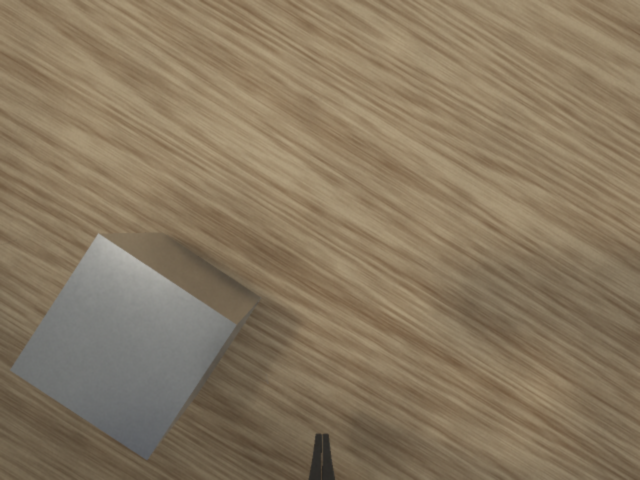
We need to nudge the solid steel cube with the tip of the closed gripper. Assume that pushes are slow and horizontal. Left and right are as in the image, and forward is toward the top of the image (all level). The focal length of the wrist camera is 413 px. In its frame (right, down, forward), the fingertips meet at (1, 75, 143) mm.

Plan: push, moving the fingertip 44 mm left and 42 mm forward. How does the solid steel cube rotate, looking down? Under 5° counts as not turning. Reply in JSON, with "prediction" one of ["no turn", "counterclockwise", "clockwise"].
{"prediction": "counterclockwise"}
